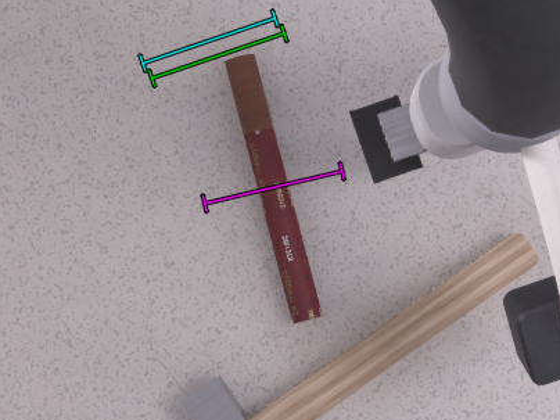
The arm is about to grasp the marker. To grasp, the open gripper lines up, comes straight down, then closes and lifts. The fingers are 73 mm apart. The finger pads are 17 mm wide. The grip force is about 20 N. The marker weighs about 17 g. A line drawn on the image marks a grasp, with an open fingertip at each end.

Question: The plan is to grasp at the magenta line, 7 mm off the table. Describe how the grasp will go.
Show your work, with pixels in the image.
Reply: Open fingertips: [204, 203] and [342, 171]
Way in: clear.
The fingers overlap it by 10 mm from their tips.
Width at the pads: 15 mm
Once gripped, the pads press on it head-on.
Weight: about 17 g
Center of mass: [273, 187], 0 mm horizontally from the middle of where it's gripped
The pads can hold that.
Answer: It's held firmly, and lifts cleanly.
